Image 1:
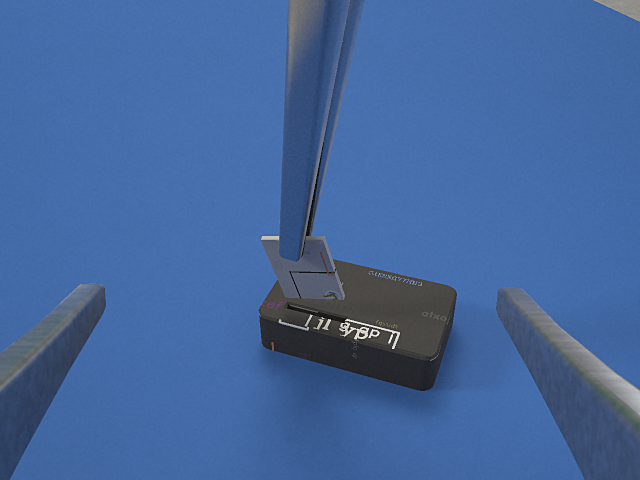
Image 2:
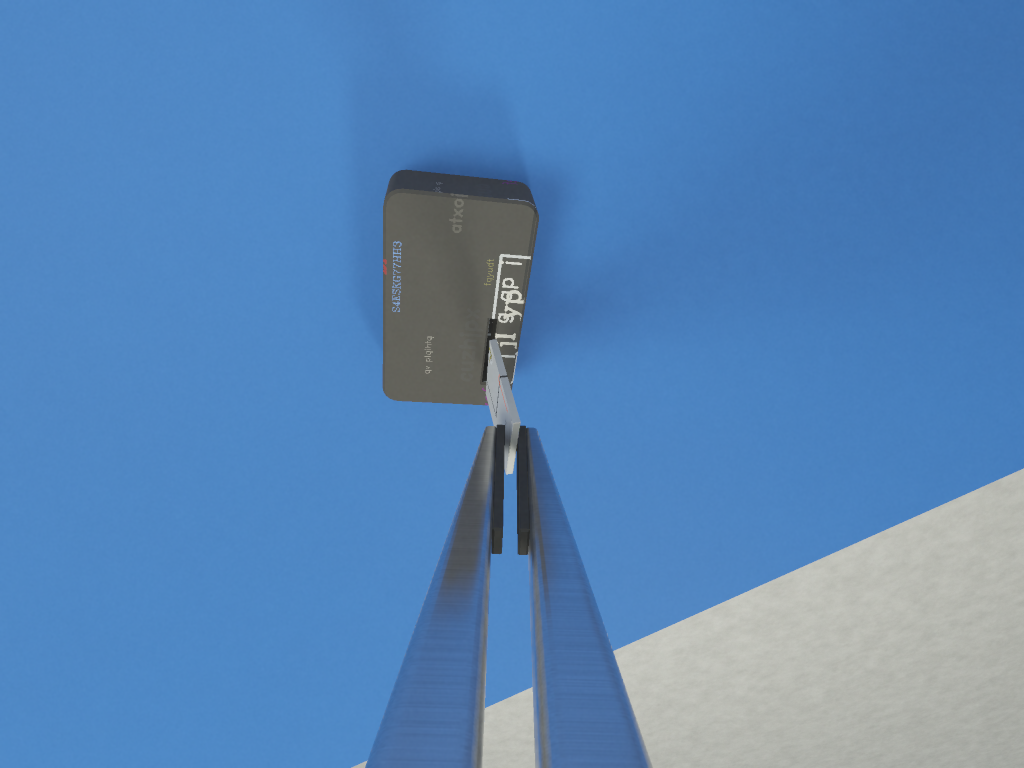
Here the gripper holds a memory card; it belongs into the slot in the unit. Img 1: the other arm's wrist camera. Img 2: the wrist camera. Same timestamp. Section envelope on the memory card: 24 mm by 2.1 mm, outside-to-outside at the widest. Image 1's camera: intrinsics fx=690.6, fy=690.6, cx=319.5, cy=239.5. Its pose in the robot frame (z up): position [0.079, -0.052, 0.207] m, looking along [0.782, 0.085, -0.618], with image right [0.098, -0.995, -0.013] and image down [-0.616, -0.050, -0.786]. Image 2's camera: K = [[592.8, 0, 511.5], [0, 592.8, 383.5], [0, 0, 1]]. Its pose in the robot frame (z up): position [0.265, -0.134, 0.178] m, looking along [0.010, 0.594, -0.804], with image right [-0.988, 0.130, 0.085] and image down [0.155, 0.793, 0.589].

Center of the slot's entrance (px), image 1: [315, 312]
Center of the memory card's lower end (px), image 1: [315, 297]
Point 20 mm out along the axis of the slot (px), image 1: [314, 273]
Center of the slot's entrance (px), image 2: [489, 352]
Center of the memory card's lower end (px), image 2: [490, 367]
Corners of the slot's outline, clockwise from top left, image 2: [489, 319], [497, 320], [489, 383], [481, 383]
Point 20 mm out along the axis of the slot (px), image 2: [493, 389]
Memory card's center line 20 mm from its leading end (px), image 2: [504, 416]
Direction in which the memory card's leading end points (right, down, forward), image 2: [-0.22, -0.73, 0.64]
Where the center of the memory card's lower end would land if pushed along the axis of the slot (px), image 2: [489, 353]
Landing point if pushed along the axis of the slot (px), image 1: [315, 312]

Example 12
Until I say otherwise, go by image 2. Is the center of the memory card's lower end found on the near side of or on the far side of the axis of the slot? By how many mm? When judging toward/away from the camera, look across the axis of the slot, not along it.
Far side, 0.1 mm

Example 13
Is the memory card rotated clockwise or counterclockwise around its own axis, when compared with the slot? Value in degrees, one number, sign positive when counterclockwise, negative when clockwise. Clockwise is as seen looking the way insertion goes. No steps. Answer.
+4

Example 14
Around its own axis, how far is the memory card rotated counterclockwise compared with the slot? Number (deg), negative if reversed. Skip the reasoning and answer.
+4

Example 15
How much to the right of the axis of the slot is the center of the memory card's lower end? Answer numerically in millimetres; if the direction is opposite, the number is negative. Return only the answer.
0.0

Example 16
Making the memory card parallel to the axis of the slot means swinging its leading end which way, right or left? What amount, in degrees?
Right, 7 deg

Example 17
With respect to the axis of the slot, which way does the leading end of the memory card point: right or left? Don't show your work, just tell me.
Left

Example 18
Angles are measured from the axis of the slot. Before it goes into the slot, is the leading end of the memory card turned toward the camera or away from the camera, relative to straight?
toward

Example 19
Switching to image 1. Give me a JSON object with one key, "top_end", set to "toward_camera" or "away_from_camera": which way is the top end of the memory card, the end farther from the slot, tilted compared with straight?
{"top_end": "toward_camera"}

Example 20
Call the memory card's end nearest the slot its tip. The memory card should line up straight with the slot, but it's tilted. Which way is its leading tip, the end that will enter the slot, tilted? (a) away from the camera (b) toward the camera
a
